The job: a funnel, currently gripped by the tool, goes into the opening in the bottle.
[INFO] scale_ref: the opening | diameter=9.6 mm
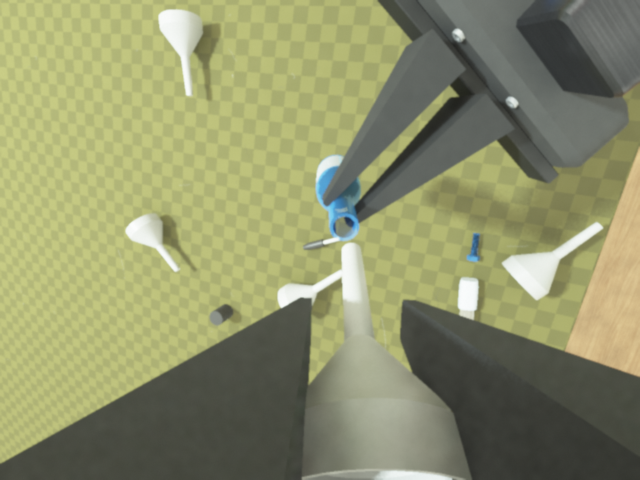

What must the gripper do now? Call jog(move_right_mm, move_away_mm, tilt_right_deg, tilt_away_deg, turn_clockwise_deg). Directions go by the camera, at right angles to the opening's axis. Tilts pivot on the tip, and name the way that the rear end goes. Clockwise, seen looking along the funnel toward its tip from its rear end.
jog(-1.2, 3.7, 3, -15, 0)
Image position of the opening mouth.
[344, 227]
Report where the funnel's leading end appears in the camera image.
[351, 250]
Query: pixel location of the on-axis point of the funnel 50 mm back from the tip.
[364, 397]
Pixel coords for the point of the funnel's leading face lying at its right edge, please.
[360, 249]
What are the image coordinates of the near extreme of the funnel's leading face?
[350, 243]
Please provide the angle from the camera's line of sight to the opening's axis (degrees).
22°
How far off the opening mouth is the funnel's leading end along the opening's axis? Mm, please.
30.8 mm
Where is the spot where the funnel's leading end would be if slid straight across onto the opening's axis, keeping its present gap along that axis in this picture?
[349, 260]
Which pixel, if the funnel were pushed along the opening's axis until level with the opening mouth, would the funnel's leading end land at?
[345, 218]
